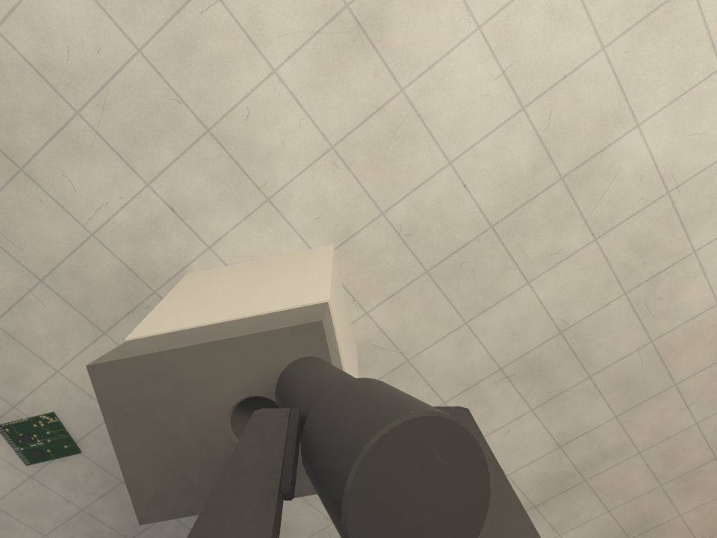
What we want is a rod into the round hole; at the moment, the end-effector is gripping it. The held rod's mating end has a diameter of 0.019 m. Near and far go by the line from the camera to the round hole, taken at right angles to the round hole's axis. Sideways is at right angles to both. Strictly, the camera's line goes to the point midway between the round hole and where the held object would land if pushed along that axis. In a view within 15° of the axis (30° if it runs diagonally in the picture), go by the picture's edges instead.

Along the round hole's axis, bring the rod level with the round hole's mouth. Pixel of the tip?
(316, 360)
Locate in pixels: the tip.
(308, 389)
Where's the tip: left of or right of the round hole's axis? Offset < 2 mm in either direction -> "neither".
right
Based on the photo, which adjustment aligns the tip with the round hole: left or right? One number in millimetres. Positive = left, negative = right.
11.1
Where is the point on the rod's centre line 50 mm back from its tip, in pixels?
(375, 453)
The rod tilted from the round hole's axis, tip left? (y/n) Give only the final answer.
yes
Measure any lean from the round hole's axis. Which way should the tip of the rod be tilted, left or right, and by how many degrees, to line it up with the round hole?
Right, 15 degrees
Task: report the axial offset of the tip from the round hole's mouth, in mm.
21.2 mm
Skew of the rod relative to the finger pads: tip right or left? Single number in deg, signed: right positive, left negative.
-21
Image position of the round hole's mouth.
(257, 423)
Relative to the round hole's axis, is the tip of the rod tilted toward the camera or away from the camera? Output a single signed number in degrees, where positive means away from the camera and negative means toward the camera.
20
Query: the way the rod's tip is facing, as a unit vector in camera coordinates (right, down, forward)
[-0.35, 0.06, 0.93]
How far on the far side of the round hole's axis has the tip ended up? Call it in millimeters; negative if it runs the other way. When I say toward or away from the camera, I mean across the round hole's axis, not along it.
-30.0
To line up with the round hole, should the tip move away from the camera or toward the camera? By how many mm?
away, 30.0 mm
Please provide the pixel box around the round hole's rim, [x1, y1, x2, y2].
[229, 398, 285, 449]
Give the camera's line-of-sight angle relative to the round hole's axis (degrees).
34°
